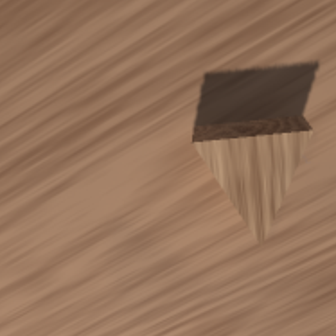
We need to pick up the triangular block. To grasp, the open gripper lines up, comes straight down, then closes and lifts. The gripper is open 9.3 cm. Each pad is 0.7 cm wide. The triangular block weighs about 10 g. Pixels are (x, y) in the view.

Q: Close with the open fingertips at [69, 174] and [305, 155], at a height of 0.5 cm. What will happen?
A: It's held firmly, and lifts cleanly.
